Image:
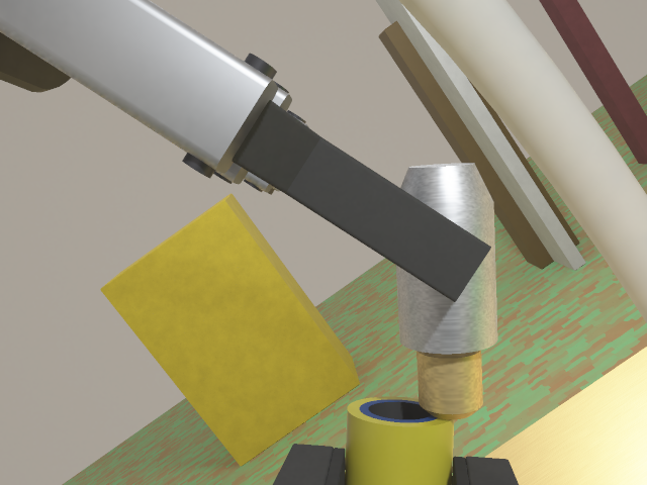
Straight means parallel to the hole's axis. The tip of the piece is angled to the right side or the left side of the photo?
It is angled to the right side.
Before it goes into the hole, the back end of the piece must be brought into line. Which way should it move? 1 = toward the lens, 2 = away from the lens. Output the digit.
2
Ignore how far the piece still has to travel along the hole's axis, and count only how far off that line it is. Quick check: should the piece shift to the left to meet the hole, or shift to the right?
It should shift to the left.
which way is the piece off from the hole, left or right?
right
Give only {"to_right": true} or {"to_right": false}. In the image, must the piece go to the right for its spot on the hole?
{"to_right": false}
